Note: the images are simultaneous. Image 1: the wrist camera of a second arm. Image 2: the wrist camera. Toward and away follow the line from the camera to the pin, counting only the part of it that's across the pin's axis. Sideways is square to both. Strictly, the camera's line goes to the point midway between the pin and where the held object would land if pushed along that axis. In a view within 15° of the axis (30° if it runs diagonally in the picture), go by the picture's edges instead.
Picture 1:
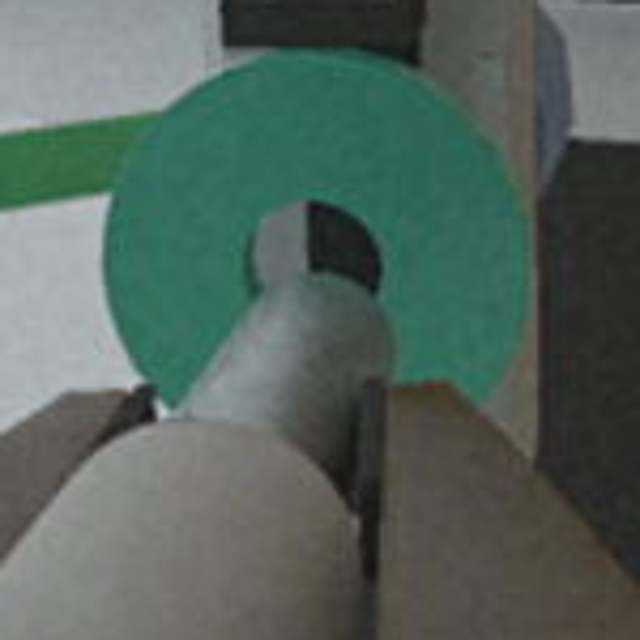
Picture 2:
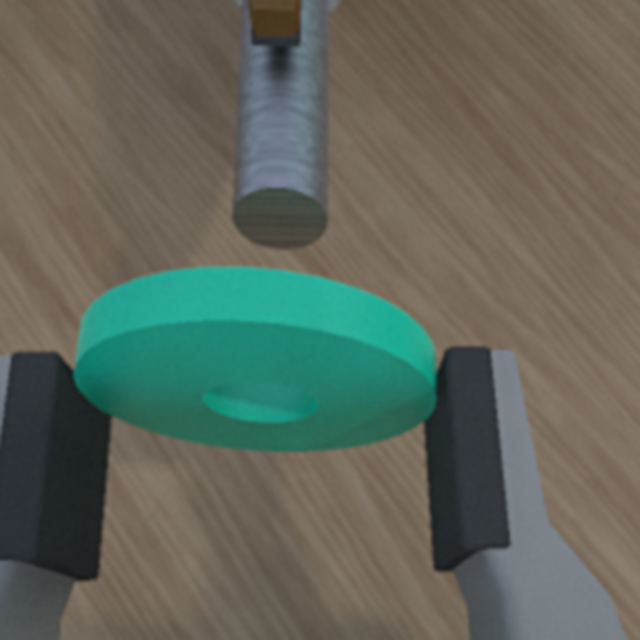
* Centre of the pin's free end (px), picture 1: [317, 350]
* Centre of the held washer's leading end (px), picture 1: [312, 270]
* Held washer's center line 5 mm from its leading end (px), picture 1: [319, 259]
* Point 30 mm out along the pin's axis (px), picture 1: [354, 279]
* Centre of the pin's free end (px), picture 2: [280, 220]
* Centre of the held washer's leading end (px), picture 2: [263, 361]
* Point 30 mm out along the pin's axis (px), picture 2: [276, 384]
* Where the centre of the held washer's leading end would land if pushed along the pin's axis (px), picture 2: [268, 202]
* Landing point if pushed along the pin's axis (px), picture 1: [271, 335]
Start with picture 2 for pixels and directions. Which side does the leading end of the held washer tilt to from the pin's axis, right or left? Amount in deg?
Right, 1.6 degrees
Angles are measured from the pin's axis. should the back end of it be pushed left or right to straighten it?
right
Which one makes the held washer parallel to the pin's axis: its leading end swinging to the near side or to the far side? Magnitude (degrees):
Far side, 1.5 degrees
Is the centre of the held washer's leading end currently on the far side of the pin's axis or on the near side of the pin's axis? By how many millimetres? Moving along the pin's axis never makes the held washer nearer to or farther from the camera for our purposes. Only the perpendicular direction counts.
Near side, 4.4 mm
